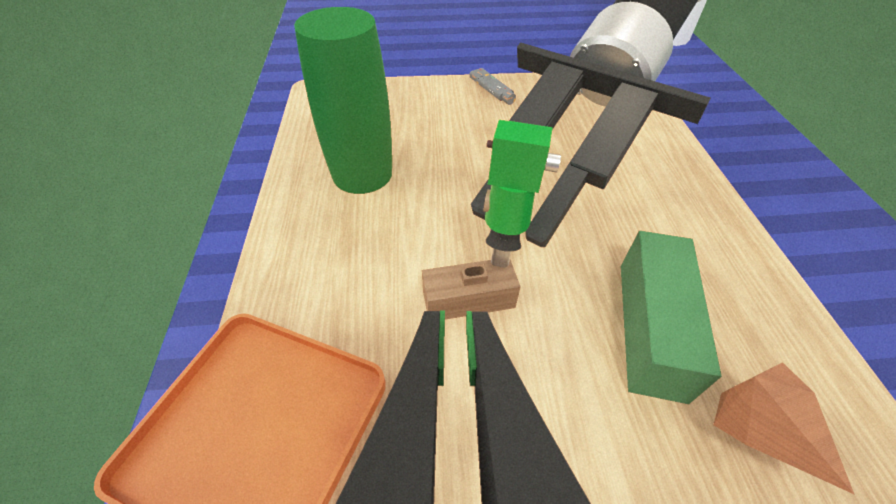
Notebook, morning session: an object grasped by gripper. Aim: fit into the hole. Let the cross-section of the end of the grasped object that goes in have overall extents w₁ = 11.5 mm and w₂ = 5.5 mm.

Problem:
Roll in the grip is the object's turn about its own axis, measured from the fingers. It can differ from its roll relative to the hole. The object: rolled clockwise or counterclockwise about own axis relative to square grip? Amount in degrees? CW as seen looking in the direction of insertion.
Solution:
counterclockwise, 22 degrees

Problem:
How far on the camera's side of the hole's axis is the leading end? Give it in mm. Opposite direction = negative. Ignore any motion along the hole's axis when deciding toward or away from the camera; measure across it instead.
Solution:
-8.6

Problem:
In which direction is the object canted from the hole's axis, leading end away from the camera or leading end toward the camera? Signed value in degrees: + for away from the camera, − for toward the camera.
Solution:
-1

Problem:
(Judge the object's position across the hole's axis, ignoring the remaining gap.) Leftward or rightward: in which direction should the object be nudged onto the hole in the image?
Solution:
Leftward

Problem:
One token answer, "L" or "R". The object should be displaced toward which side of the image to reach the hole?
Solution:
L

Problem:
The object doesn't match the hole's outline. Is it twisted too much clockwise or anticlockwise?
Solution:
clockwise

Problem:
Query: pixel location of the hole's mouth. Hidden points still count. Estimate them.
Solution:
(474, 271)

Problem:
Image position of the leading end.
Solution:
(499, 263)

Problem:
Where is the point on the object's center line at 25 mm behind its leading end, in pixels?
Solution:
(504, 237)

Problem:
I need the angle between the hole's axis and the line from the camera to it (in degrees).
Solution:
38 degrees

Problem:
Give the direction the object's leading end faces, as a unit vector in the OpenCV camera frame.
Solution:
[-0.03, 0.66, 0.75]

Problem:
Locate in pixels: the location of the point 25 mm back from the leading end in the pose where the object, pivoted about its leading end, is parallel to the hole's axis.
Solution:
(503, 237)

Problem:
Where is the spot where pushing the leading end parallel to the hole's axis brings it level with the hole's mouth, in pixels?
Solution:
(499, 263)

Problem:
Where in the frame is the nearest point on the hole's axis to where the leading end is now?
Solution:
(474, 271)
